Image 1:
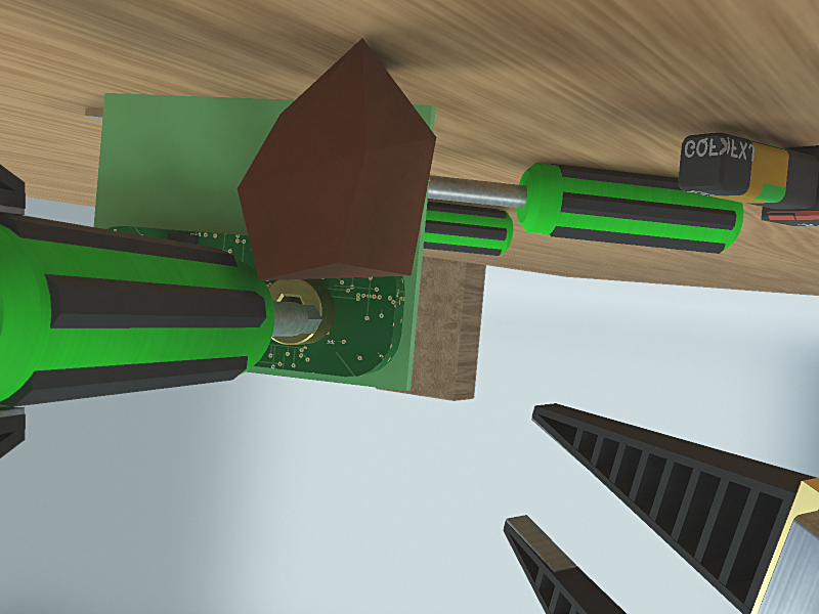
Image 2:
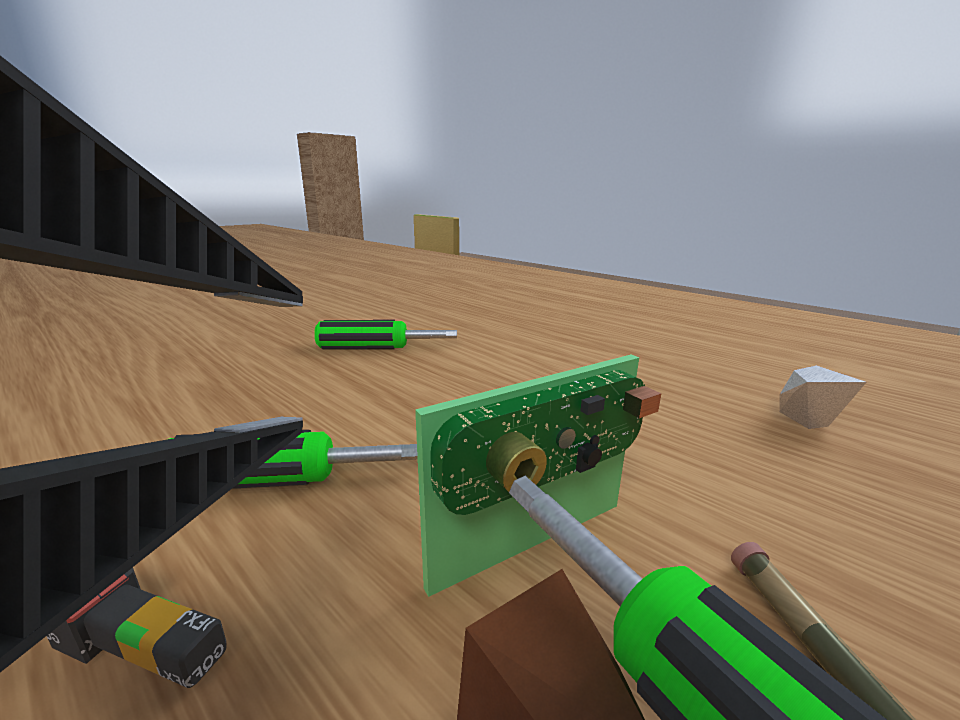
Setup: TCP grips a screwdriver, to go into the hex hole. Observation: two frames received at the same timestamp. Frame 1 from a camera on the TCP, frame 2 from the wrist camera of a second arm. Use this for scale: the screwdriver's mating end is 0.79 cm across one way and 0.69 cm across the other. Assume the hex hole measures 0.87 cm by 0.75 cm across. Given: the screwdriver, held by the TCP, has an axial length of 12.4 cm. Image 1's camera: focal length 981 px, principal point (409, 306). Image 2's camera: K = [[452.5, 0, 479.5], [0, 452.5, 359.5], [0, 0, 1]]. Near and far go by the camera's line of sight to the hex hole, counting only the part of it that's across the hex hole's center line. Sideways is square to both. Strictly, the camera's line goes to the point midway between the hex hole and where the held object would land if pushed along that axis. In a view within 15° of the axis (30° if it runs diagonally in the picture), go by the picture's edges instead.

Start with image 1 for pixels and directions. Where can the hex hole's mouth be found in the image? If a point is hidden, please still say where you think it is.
(289, 311)

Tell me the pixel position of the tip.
(307, 319)

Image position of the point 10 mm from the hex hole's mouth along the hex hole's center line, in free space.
(273, 311)

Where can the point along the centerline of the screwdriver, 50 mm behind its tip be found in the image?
(215, 317)

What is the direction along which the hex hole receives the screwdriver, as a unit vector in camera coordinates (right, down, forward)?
[0.26, 0.01, 0.96]

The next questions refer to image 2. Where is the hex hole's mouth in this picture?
(526, 471)

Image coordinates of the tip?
(519, 486)

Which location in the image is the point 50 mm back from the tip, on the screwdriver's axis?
(658, 618)

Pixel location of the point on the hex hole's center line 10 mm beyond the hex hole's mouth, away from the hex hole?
(546, 488)

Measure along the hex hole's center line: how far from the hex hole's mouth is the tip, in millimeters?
7 mm

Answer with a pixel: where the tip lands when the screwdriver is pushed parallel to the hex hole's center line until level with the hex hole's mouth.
(506, 475)

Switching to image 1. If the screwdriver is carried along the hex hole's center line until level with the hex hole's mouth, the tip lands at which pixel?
(317, 319)

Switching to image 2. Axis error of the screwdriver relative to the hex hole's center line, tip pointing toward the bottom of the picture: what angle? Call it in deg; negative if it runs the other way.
-1

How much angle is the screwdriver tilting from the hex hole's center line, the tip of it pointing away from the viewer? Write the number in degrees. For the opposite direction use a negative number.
-1

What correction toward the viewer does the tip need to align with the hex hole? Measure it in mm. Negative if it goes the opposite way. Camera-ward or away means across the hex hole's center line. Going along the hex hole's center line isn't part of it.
-6

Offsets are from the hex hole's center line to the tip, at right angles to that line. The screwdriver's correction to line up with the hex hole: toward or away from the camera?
Away

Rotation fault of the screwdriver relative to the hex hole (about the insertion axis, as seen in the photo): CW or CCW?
CCW

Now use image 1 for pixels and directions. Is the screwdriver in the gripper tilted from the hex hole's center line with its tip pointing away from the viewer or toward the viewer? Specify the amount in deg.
0 deg

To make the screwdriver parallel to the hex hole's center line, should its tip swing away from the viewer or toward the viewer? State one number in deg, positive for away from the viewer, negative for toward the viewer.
0
